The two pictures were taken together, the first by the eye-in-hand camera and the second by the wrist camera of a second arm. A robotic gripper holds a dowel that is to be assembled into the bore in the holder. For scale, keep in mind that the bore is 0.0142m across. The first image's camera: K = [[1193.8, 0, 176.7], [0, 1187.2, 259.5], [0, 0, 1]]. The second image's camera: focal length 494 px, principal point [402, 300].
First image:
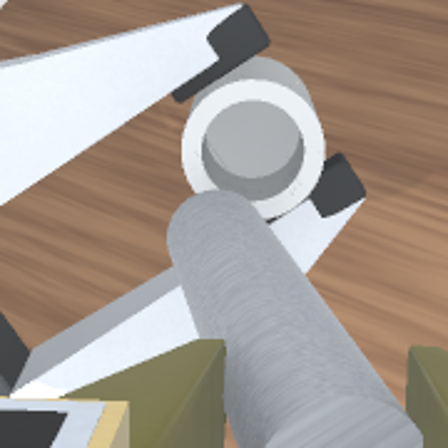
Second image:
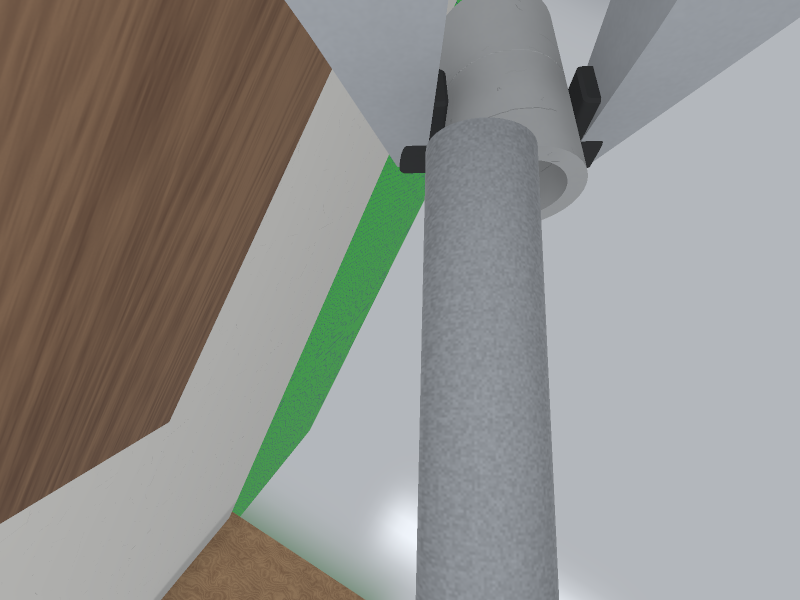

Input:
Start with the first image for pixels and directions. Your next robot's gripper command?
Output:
Tilt the dowel's back end 8.8° left, pivoting on its tip. Move the dowel 5 mm right and 12 mm toward the top of the picture. Then slide it straight in.
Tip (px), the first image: [216, 237]
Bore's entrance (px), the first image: [252, 151]
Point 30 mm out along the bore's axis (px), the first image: [253, 198]
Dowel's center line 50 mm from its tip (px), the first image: [280, 358]
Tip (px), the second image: [480, 151]
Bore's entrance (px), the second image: [517, 191]
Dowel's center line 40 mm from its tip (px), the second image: [484, 492]
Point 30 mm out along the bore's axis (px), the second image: [551, 394]
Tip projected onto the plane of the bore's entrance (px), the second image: [479, 142]
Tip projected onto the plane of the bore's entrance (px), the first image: [216, 235]

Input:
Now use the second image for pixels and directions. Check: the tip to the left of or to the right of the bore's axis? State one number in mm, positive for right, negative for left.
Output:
-4
